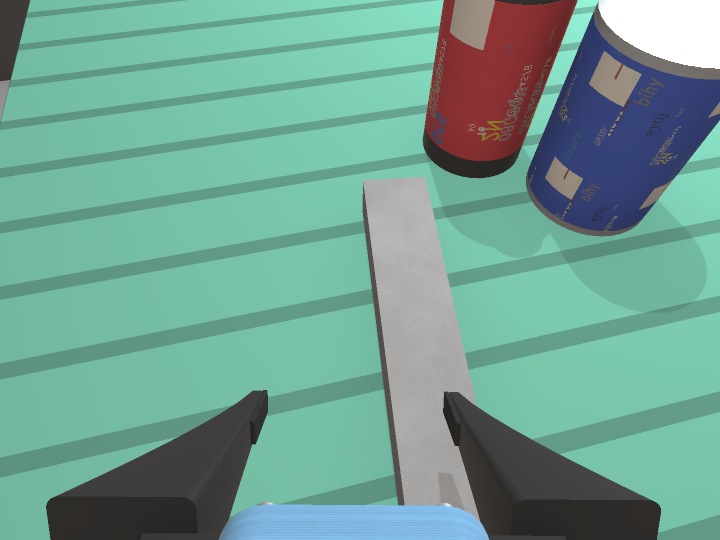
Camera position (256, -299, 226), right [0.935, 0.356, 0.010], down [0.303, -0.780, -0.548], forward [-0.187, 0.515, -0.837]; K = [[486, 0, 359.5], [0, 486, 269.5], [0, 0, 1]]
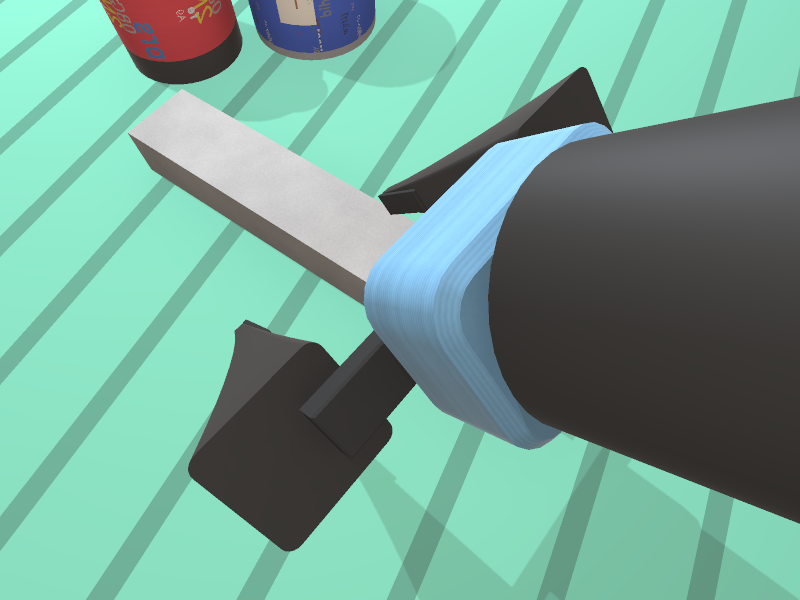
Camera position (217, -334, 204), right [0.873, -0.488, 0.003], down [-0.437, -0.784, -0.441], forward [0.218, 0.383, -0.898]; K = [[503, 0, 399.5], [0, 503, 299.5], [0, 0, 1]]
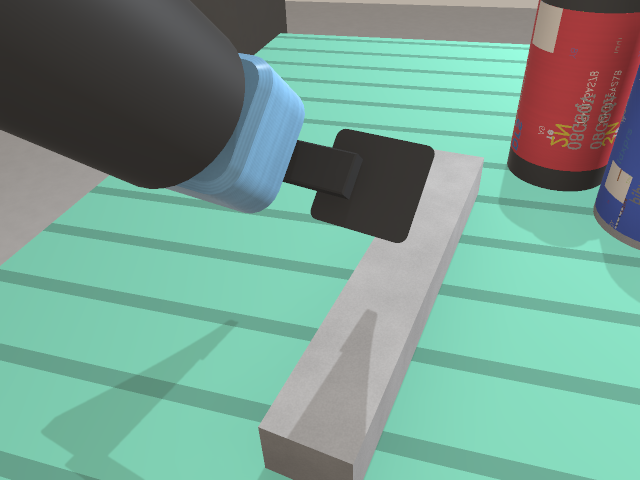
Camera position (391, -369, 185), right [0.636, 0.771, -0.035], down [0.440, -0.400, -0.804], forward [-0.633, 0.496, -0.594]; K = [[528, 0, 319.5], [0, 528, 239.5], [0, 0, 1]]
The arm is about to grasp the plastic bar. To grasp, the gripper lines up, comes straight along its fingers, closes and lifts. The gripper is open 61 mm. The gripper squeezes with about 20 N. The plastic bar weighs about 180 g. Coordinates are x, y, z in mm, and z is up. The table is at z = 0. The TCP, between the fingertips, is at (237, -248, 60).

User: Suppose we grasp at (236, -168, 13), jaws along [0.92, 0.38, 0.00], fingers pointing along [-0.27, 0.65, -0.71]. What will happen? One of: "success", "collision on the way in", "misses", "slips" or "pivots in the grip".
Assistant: success
